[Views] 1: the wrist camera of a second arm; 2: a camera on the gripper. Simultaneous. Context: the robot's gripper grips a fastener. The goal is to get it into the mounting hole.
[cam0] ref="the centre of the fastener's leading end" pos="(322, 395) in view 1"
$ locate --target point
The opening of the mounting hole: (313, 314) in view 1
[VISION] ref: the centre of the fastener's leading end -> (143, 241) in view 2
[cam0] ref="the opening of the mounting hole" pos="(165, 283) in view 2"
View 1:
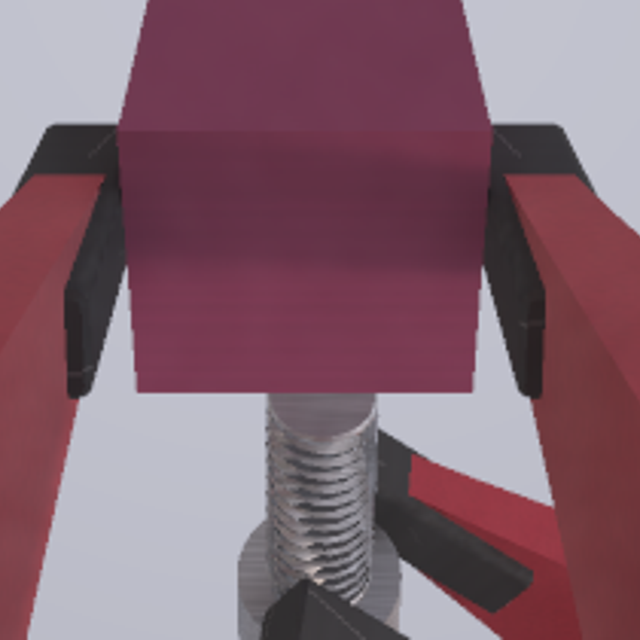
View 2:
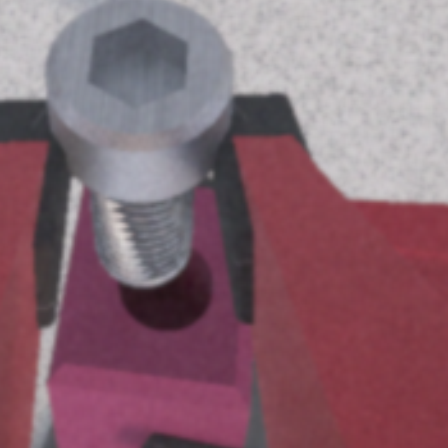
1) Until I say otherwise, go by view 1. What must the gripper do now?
Move the fastener 1.0 mm left and 2.8 mm toward the camera. Then guide it straight in.
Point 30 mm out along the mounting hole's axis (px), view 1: (312, 531)
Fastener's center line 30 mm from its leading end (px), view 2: (139, 103)
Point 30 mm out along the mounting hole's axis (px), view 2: (168, 167)
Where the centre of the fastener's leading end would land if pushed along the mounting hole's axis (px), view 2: (143, 288)
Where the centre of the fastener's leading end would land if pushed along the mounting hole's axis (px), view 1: (323, 294)
